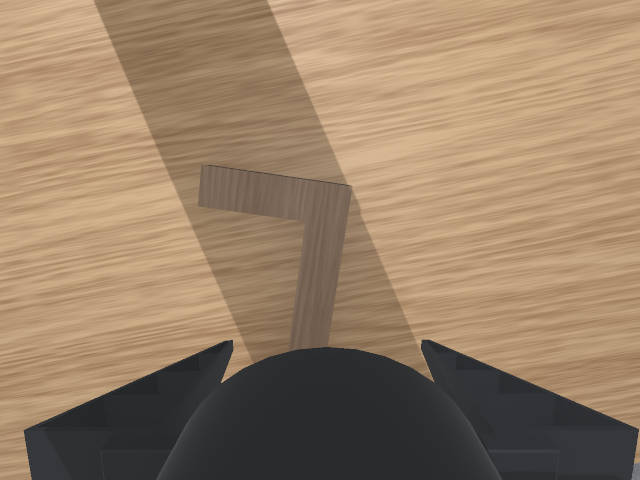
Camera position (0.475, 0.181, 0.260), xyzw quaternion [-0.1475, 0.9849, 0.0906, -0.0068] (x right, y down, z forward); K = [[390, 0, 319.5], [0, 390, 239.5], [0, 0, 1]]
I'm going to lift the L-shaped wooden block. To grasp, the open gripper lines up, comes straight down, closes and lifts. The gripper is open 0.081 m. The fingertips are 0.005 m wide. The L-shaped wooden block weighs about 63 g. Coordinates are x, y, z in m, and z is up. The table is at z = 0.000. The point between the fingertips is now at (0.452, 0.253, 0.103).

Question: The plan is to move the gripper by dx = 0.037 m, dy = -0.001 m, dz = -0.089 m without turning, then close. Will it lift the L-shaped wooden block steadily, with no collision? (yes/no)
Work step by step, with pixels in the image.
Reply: Open fingertips: (210, 267) and (334, 266)
Their height above the table: 0.014 m
Way in: a finger hits the L-shaped wooden block at (339, 267).
Answer: no

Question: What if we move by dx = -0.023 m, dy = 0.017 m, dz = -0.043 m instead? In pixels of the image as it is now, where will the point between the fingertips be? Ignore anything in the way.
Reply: (356, 349)

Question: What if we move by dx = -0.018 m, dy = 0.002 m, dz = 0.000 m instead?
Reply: (366, 359)

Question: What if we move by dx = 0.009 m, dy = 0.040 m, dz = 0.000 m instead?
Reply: (281, 419)

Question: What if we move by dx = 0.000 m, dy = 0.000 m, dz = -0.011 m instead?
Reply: (326, 334)

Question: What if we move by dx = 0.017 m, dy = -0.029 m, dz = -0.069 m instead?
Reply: (312, 241)

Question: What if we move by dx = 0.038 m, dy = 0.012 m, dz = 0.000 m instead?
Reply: (235, 345)
